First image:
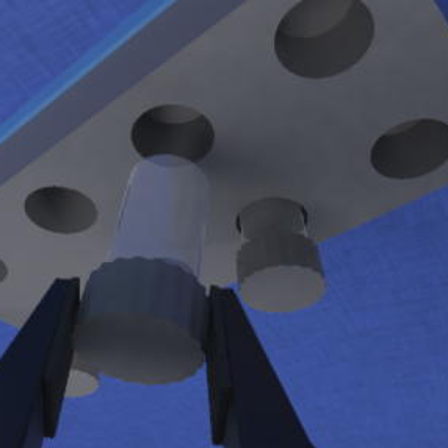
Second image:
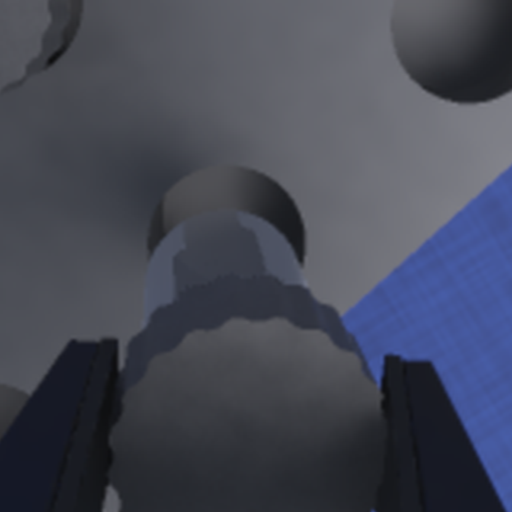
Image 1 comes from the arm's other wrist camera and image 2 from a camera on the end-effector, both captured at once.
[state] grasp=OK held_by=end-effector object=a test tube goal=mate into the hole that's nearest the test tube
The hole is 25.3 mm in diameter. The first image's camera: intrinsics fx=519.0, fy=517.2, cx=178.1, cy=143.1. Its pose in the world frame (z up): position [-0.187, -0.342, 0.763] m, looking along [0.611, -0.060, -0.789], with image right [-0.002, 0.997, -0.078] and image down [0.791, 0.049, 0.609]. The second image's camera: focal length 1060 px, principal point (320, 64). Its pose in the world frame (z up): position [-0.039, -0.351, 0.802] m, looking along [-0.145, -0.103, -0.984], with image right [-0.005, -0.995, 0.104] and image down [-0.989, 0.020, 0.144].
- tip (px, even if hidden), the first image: (169, 183)
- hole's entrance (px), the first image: (172, 137)
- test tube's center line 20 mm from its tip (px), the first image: (158, 238)
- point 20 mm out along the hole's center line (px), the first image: (171, 185)
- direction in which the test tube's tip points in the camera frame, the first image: [0.12, -0.62, 0.78]
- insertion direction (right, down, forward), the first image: [0.01, -0.67, 0.74]
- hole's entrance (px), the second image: (227, 243)
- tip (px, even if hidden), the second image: (223, 283)
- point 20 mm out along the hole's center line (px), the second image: (220, 277)
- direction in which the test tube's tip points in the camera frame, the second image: [-0.15, -0.13, 0.98]
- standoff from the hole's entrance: 19.9 mm
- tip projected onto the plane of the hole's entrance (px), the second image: (229, 248)
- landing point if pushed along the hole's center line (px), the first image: (171, 135)
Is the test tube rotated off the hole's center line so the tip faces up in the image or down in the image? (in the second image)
up
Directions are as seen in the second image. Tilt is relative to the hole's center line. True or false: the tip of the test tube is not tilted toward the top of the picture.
False
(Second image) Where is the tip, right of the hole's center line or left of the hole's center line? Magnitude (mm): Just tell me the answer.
right, 0.4 mm
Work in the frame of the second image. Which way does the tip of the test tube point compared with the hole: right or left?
Left
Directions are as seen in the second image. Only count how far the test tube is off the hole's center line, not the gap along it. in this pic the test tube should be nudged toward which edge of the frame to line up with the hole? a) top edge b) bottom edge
a
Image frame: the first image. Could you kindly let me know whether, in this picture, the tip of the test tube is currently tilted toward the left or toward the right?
The tip is tilted toward the right.
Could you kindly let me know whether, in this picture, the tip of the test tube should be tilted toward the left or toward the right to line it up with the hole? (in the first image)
The tip should be tilted toward the left.
